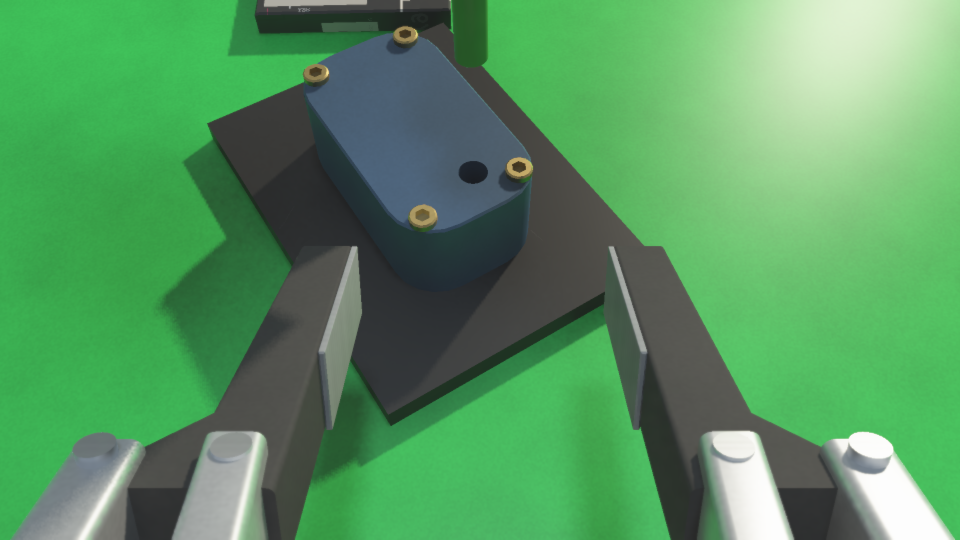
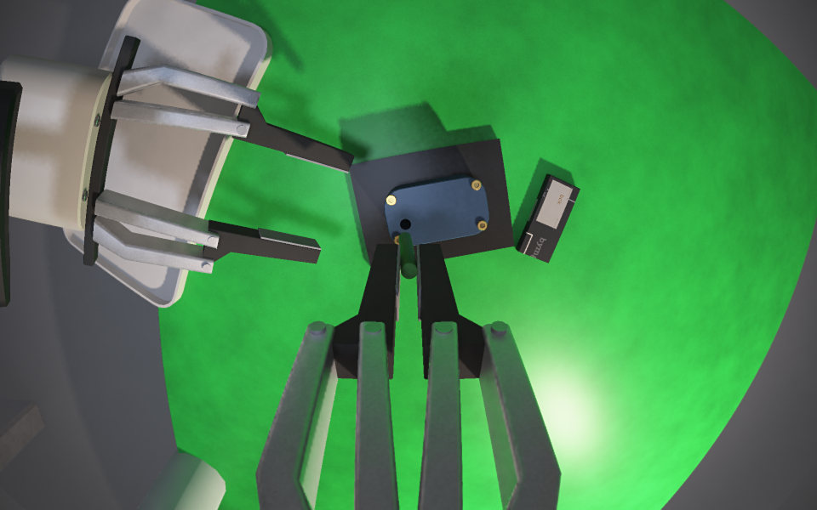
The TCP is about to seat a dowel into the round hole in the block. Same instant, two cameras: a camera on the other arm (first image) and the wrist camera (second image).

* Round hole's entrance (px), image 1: (473,172)
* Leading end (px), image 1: (471,57)
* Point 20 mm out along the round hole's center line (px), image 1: (472,109)
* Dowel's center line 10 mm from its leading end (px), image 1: (470,14)
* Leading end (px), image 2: (404,237)
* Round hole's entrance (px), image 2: (405,224)
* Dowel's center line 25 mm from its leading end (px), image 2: (406,251)
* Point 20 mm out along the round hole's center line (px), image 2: (405,231)
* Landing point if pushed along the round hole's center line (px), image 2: (405,224)
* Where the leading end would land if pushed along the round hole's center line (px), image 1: (473,172)
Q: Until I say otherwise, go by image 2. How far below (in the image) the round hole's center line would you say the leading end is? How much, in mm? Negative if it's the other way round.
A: 0.0
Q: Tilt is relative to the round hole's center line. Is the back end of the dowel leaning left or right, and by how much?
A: Right, 2°
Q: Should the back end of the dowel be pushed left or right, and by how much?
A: Left, 2°
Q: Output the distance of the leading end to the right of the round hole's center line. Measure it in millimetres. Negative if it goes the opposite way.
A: 0.0
